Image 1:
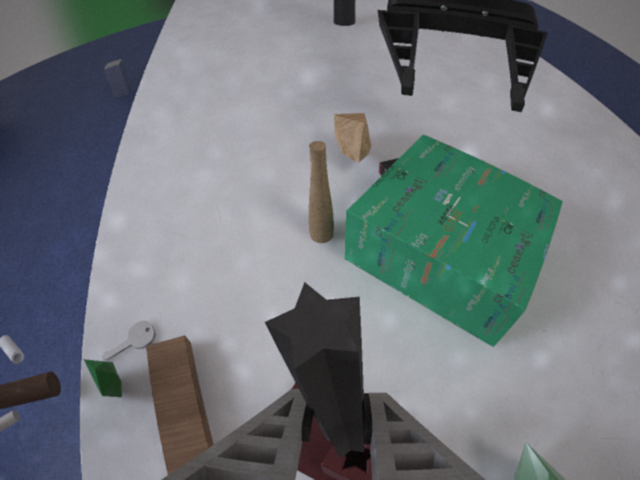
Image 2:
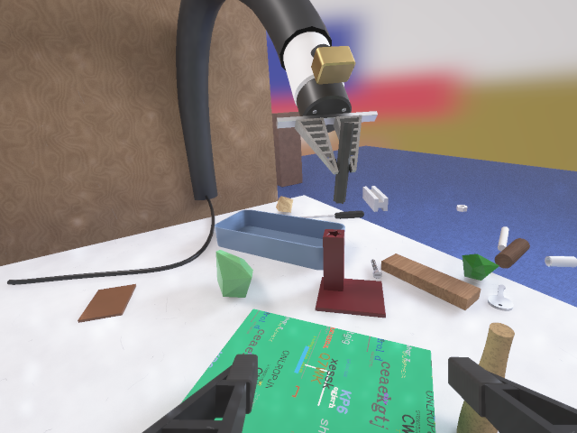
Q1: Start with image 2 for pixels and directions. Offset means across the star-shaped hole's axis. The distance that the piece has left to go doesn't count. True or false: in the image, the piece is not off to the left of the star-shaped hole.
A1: True

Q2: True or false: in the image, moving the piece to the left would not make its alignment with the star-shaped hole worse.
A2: True

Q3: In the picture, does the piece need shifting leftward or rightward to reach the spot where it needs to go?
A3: It needs shifting leftward.

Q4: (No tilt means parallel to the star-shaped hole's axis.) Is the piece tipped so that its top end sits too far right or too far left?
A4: right

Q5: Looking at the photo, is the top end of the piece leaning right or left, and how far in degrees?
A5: Right, 5°

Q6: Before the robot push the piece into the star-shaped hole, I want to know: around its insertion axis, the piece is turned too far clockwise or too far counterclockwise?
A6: Too far counterclockwise

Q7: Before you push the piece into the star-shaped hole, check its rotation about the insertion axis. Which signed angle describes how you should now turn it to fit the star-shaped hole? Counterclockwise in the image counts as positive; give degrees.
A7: -25°
